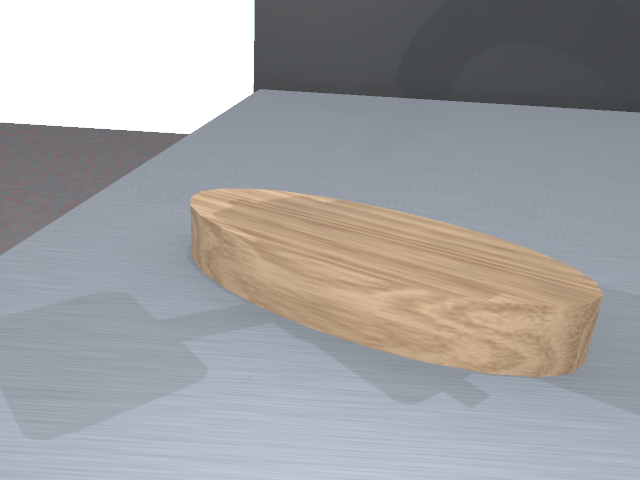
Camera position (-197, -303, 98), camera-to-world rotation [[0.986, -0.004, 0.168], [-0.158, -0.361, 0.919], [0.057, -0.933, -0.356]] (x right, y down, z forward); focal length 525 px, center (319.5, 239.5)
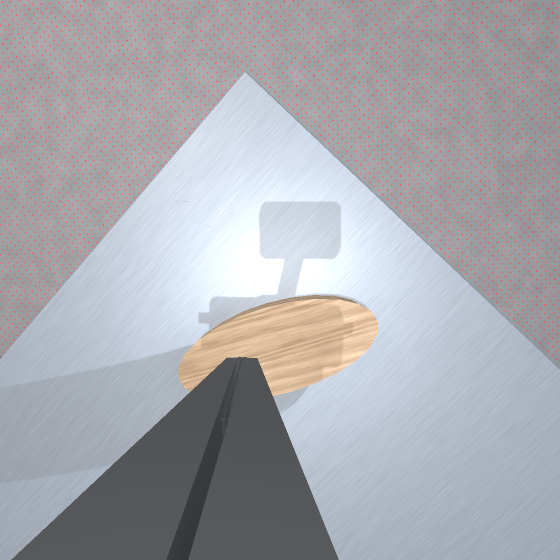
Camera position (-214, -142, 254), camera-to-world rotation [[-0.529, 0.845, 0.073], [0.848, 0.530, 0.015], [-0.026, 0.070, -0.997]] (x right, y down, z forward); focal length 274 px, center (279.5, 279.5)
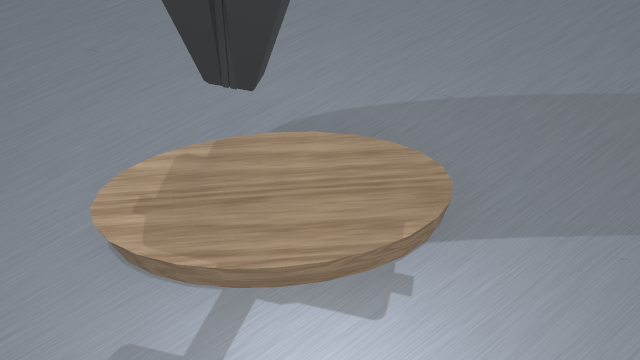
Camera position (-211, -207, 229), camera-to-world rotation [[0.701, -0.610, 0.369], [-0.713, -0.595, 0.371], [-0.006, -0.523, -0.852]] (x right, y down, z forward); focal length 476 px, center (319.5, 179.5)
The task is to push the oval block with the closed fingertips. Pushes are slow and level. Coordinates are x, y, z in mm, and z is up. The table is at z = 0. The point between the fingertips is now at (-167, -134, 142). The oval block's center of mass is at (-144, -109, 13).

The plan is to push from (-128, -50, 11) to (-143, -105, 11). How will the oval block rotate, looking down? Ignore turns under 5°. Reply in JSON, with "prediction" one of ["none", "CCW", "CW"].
{"prediction": "none"}
